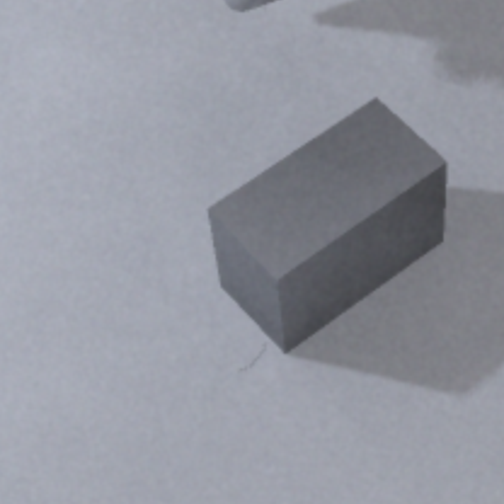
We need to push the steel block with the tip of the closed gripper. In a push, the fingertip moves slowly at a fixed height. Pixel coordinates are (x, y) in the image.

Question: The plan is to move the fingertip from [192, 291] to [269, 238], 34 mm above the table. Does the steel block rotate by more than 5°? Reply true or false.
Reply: false
